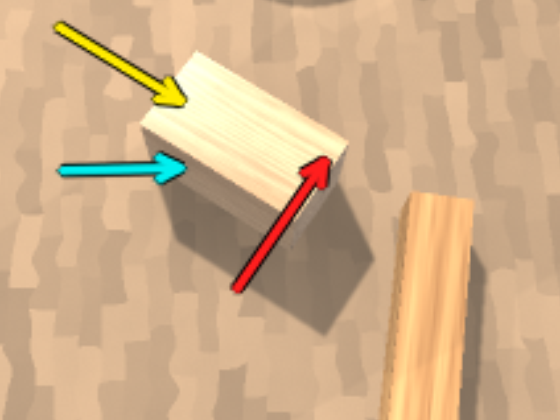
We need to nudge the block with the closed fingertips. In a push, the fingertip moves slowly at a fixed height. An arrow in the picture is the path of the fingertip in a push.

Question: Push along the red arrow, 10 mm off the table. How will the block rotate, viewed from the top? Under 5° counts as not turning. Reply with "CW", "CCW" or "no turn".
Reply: CCW
